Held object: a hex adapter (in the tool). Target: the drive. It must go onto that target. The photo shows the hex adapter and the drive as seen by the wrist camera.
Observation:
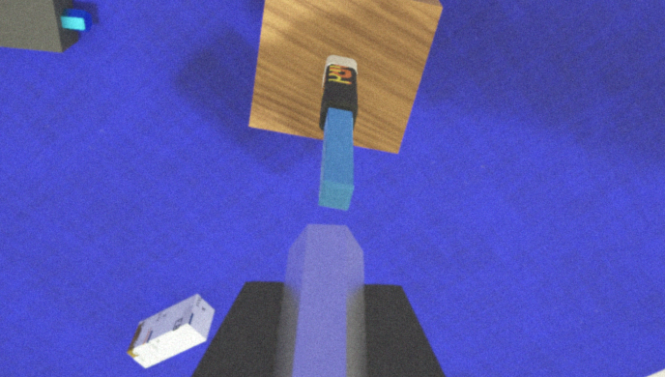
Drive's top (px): (335, 197)
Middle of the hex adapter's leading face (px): (326, 248)
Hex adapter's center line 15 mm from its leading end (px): (323, 313)
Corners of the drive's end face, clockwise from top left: (325, 185), (351, 189), (345, 210), (320, 206)
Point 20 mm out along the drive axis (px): (333, 267)
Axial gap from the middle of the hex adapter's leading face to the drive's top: 14 mm
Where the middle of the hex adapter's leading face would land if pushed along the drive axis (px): (328, 202)
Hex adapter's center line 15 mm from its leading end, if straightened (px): (323, 313)

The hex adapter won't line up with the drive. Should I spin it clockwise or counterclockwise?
Spin it 9.2° clockwise.

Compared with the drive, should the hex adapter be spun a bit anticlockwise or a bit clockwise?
clockwise

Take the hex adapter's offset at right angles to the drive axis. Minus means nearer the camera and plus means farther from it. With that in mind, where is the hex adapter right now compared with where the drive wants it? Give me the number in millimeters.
+1 mm

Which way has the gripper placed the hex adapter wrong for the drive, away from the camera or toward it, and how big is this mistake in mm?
Away from the camera, 1 mm.

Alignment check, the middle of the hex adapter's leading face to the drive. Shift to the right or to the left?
Right

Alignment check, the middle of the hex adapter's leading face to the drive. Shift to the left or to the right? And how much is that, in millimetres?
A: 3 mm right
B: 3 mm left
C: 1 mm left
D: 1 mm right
D
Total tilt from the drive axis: 0.0°
